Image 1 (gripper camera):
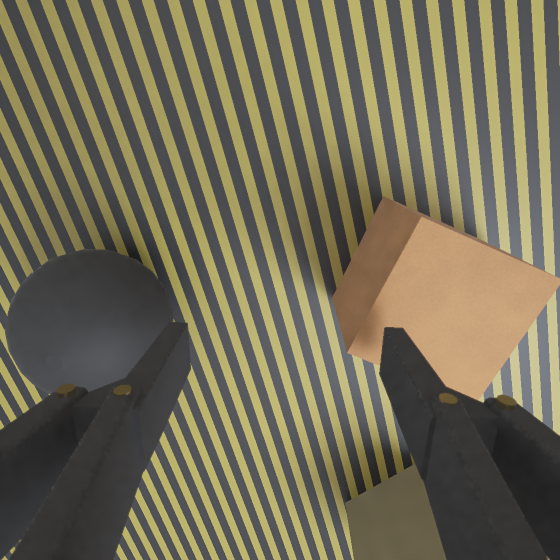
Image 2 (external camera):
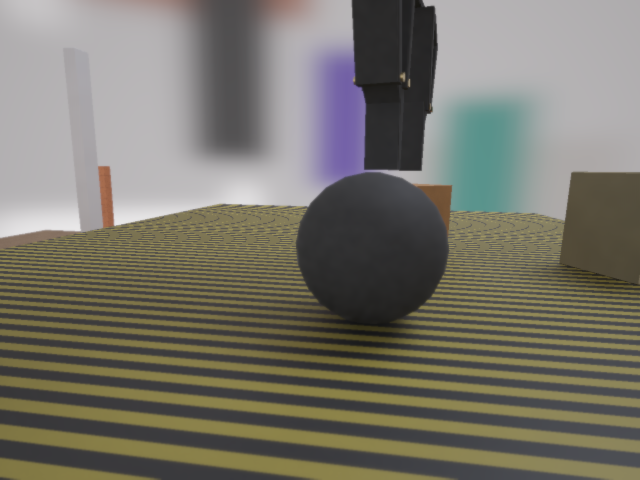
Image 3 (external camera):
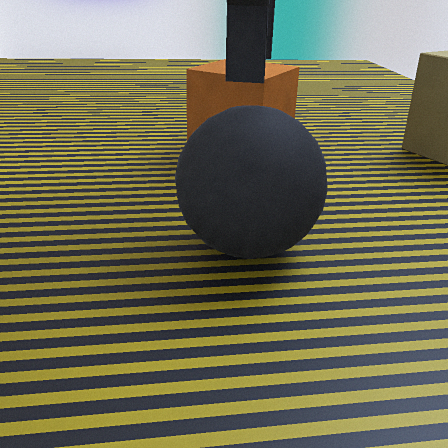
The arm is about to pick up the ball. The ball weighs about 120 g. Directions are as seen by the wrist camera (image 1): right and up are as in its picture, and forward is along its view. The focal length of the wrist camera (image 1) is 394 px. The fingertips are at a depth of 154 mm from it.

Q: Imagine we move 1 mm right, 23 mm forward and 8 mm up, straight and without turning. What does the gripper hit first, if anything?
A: The cube

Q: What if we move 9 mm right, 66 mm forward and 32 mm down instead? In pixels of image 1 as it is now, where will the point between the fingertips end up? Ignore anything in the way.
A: (299, 385)

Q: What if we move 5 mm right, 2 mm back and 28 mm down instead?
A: (297, 421)

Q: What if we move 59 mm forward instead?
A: (283, 330)

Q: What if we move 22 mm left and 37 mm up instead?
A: (229, 253)
